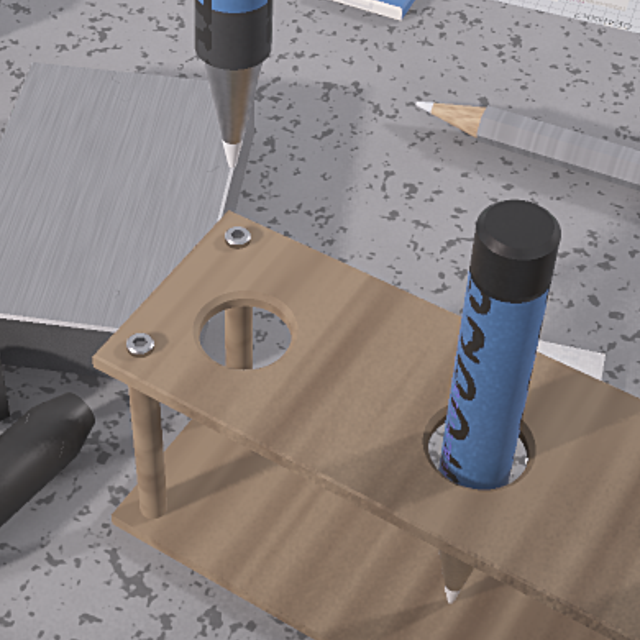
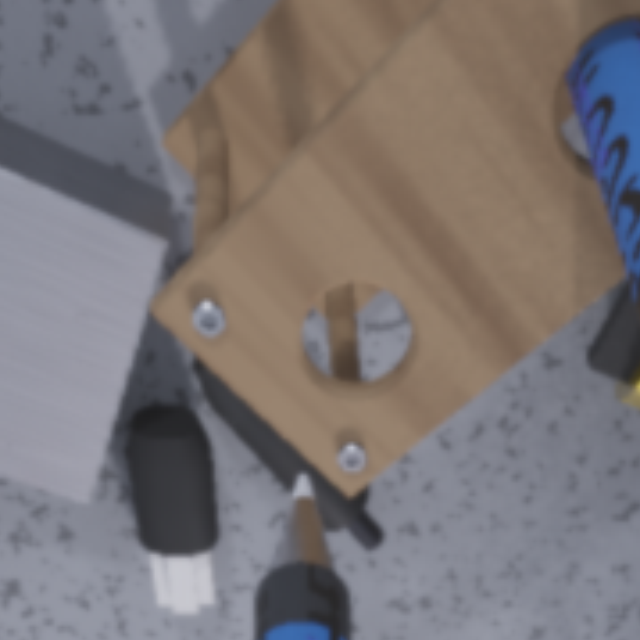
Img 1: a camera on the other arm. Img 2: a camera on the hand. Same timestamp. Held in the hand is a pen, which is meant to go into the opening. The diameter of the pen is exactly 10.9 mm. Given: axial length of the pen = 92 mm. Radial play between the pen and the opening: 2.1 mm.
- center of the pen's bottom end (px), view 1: (232, 165)
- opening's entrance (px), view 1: (245, 329)
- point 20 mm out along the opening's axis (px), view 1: (244, 243)
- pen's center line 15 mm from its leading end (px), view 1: (232, 86)
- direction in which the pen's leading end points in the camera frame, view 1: [-0.01, 0.72, 0.70]
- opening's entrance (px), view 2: (357, 342)
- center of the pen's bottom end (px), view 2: (303, 478)
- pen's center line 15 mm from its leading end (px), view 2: (303, 559)
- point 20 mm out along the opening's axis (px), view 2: (365, 434)
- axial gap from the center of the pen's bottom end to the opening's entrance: 2.87 cm
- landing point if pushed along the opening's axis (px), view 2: (297, 341)
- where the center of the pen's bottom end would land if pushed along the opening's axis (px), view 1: (234, 292)

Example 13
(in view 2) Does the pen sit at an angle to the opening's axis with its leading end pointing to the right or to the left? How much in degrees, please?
right, 2°

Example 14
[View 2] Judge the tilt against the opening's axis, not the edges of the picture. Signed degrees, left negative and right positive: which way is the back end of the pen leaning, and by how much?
-2°

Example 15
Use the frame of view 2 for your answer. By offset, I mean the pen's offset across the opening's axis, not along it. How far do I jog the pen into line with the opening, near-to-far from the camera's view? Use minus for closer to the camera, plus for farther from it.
+0.6 mm

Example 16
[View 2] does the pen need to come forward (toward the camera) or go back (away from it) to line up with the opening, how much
back, 0.6 mm

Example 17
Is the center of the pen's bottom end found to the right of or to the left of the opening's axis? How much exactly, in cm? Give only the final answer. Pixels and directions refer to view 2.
left, 0.82 cm

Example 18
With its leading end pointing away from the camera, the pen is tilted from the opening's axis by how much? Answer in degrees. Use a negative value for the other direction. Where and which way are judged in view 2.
+1
